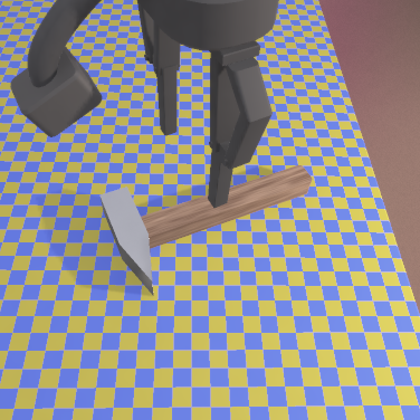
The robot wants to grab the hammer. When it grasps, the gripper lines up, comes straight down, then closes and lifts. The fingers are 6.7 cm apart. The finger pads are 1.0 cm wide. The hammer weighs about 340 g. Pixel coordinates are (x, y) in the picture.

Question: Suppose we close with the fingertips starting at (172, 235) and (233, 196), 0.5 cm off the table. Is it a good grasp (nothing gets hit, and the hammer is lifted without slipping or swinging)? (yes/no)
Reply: no
